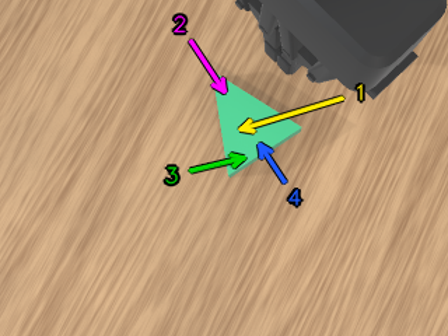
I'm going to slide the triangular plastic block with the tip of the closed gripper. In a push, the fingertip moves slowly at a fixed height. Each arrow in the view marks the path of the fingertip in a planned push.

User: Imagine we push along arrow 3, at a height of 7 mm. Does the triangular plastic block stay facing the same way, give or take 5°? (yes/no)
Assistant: no
